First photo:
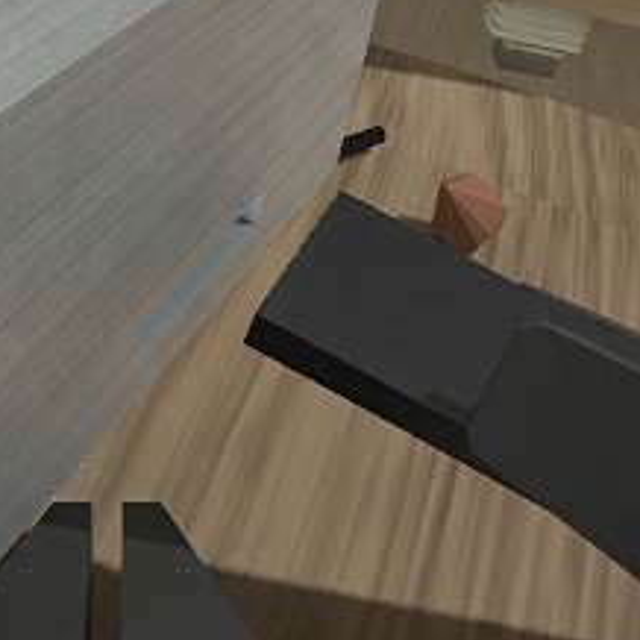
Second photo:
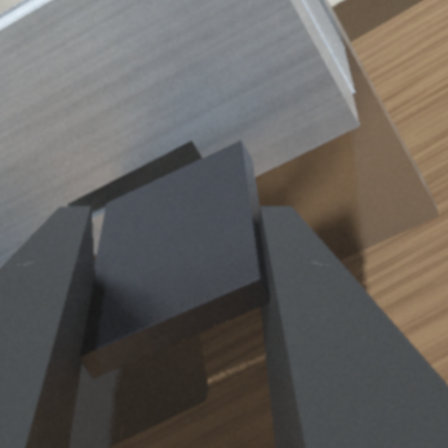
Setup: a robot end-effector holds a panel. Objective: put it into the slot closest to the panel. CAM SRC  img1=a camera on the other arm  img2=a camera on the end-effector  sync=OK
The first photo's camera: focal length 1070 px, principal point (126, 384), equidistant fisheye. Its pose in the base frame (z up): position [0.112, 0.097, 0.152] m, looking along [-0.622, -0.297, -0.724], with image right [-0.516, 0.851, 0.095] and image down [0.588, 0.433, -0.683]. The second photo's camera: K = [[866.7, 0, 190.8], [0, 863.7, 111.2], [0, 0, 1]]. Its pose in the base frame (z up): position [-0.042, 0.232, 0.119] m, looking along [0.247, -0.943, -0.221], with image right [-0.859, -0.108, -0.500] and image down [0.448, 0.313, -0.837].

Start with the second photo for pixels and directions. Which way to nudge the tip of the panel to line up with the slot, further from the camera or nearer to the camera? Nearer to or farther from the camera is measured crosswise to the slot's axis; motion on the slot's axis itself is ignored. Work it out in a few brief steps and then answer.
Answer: The second photo: leading end at (178, 181), slot at (134, 183)
The first photo: leading end at (294, 259), slot at (203, 271)
Let g be the gap along the axis, d the offset away from the second photo's camera, and s the offset to the right in the second photo
s ≈ 8.5 mm
In the second photo it looks -4.0 mm out along the axis: 0.42 g + 0.9 d - 0.05 s = -4.0
In the first photo it looks 9.8 mm out along the axis: 0.96 g - 0.04 d + 0.28 s = 9.8
Solving: g = 7.4 mm, d = -7.4 mm
So: Further
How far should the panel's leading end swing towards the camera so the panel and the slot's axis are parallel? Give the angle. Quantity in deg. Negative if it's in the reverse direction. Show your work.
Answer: If it were straight, the panel would be seen about 24° from end-on
It's seen about 27° from end-on
Its tail end leans 27 - 24 = 3° further from the camera, so its leading end points nearer to the camera
So: -3
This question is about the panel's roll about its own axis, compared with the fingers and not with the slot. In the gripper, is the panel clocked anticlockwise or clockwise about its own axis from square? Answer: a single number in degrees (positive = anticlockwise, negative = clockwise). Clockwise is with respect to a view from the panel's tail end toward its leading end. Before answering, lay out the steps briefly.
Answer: Across its leading end, its midline runs from (112, 212) to (247, 149)
Square in the fingers, that would run from (102, 181) to (254, 181)
So it's rolled about 28° anticlockwise
So: 28
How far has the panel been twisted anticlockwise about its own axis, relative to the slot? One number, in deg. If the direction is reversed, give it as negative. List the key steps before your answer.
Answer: Across its leading end, its midline runs from (112, 212) to (247, 149)
Matched to the slot, that would run from (114, 215) to (245, 146)
So it's rolled about 3° clockwise
So: -3
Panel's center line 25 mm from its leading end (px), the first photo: (471, 354)
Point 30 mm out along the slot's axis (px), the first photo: (434, 381)
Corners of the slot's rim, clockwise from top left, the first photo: (265, 190), (257, 224), (131, 365), (136, 329)
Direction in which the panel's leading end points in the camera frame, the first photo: [-0.86, -0.48, 0.17]
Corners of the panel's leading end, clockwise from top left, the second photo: (106, 203), (241, 139), (252, 158), (117, 221)
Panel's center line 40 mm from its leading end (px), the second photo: (175, 293)
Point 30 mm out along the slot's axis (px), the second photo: (106, 247)
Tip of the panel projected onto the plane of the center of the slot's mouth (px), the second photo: (182, 167)
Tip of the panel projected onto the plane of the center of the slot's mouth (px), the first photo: (242, 236)
